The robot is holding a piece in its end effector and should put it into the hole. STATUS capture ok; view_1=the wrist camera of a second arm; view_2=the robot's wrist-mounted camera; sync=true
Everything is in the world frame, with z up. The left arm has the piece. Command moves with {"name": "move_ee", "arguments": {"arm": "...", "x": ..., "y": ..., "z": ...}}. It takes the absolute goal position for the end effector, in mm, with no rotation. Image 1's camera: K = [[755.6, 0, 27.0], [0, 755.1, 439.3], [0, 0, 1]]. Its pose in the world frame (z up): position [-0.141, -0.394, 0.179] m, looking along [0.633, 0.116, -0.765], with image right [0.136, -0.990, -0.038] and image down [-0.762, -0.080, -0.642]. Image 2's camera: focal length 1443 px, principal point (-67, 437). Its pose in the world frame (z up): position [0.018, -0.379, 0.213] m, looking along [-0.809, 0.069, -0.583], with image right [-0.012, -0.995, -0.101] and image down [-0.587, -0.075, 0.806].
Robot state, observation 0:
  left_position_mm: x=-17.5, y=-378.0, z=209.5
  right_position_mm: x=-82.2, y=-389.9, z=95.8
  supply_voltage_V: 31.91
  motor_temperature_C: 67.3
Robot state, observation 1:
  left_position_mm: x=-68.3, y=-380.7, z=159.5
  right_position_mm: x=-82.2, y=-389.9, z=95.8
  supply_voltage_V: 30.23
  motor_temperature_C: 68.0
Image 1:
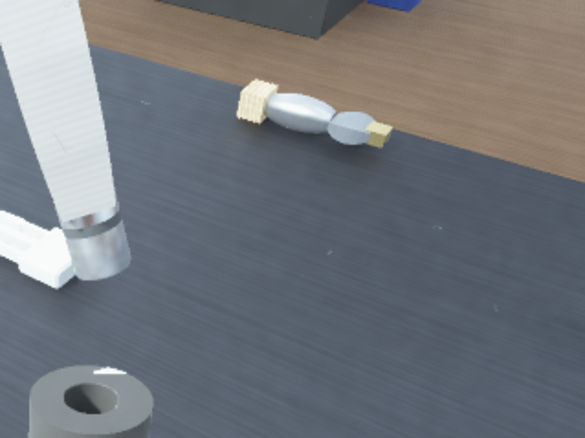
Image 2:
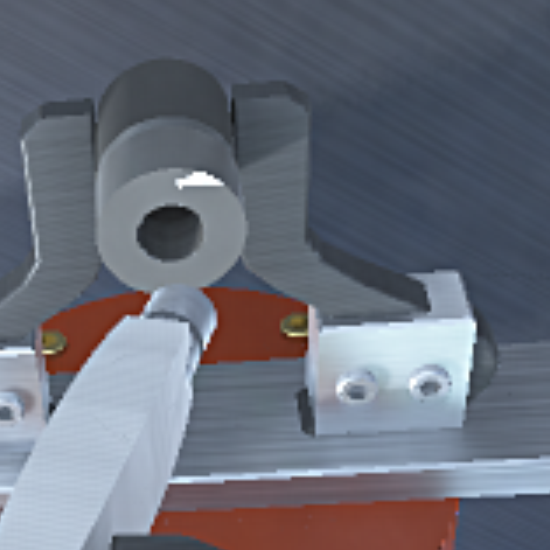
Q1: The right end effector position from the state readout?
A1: x=-82.2, y=-389.9, z=95.8
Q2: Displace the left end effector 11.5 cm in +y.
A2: {"name": "move_ee", "arguments": {"arm": "left", "x": -68.3, "y": -265.7, "z": 159.5}}
